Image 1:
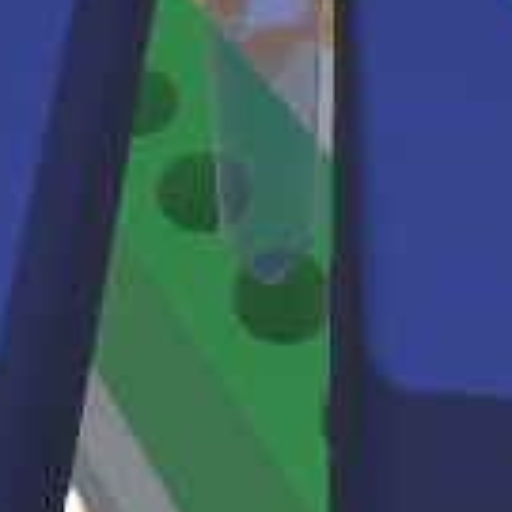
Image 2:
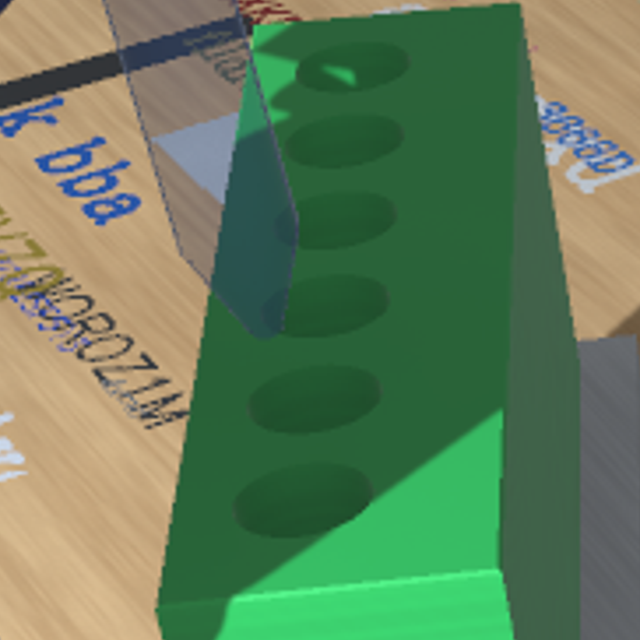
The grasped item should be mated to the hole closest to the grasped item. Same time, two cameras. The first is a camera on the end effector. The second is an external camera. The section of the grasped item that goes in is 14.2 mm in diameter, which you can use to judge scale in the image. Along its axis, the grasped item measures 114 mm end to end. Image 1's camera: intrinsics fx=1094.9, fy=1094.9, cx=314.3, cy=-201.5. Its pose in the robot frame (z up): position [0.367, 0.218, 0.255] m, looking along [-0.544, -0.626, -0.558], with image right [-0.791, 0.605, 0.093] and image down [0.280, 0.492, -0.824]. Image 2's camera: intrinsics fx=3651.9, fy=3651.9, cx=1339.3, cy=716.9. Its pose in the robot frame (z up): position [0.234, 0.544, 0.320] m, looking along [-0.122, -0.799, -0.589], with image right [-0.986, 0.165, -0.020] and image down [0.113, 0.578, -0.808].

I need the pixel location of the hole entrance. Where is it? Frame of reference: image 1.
(282, 294)
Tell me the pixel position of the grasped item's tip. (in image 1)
(271, 273)
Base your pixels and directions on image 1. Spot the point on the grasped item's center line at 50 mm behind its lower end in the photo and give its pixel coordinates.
(263, 41)
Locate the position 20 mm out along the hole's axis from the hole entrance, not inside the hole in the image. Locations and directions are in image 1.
(292, 218)
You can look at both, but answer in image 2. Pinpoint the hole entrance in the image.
(314, 398)
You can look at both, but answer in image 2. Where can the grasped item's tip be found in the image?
(267, 332)
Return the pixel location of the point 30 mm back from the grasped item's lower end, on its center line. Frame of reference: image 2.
(199, 102)
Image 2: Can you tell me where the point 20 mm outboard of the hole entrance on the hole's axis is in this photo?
(283, 254)
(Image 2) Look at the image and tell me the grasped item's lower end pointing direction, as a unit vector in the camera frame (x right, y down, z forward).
[0.10, 0.83, 0.55]
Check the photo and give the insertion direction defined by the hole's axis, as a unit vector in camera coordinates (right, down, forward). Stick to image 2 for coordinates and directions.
[0.02, 0.81, 0.59]
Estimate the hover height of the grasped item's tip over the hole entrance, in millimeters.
10.2 mm
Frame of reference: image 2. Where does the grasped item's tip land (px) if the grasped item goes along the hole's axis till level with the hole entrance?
(283, 405)
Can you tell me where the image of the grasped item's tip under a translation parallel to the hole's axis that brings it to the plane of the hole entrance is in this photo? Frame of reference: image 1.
(266, 310)
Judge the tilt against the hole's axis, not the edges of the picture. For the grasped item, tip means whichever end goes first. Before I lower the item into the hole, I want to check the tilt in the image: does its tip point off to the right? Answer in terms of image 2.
Yes
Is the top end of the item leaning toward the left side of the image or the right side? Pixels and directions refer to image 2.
Left side
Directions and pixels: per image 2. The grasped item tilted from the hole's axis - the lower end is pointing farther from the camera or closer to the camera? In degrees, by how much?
Closer, 4°
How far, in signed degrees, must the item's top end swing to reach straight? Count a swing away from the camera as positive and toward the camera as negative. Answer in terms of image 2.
-4°
